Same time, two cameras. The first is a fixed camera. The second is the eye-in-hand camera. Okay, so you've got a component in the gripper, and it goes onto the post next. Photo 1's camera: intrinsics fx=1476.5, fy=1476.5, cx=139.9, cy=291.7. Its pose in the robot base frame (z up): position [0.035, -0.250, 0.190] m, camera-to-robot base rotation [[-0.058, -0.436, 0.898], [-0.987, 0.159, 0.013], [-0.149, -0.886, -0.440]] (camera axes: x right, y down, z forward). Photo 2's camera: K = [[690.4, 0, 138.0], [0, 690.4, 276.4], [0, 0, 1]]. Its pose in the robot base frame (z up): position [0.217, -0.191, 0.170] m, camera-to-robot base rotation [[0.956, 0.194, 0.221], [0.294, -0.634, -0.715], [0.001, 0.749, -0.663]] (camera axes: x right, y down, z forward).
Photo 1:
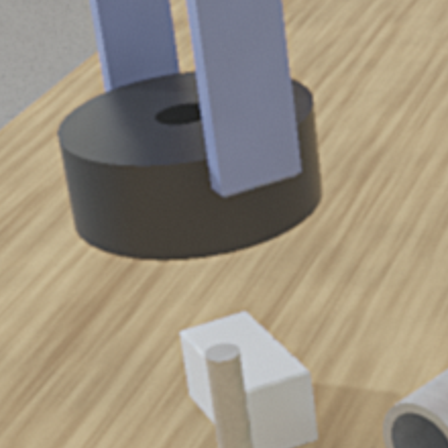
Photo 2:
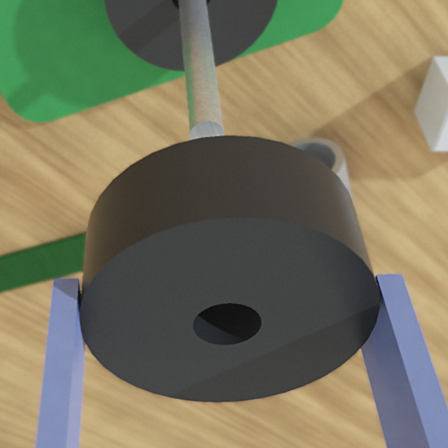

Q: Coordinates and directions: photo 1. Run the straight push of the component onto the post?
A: Yes. It's lined up and straight, so guide it straight on.
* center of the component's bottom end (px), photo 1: [197, 205]
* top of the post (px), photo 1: [222, 352]
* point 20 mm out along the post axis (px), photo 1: [206, 243]
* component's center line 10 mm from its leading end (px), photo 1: [189, 146]
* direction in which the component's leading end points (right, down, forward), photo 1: [0.15, 0.88, 0.45]
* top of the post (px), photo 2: [206, 135]
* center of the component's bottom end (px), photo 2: [219, 242]
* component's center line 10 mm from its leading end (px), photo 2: [224, 293]
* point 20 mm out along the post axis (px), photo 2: [215, 213]
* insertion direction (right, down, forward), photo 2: [0.00, -0.75, 0.66]
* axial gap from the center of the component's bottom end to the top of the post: 2.70 cm
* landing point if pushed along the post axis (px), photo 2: [207, 132]
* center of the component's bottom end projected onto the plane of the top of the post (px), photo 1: [218, 353]
